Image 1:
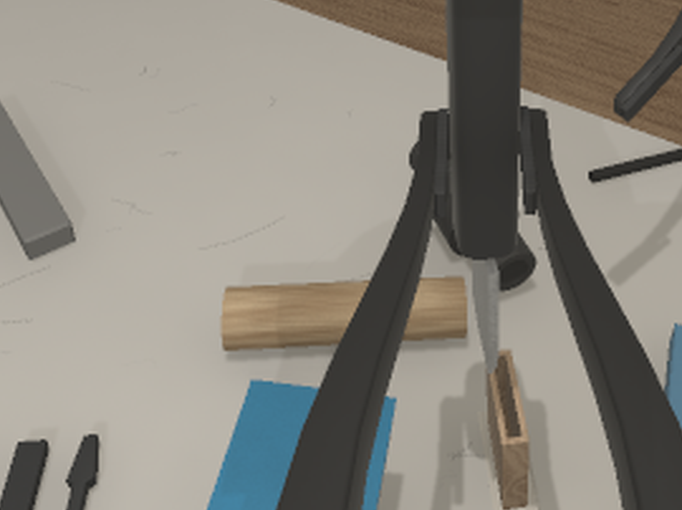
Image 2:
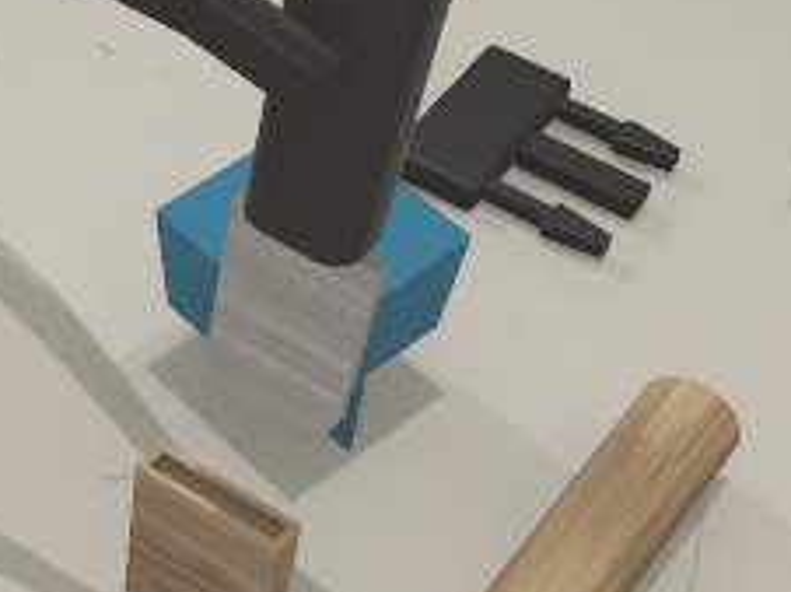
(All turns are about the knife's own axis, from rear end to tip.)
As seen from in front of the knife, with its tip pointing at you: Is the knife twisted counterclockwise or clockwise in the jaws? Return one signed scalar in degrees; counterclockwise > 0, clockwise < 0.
-10
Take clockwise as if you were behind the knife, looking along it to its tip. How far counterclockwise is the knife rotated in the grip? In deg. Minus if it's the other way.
10
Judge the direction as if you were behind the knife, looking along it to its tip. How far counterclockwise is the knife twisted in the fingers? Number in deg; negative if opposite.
10
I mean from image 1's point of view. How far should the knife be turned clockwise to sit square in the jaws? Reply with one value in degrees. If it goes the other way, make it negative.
10
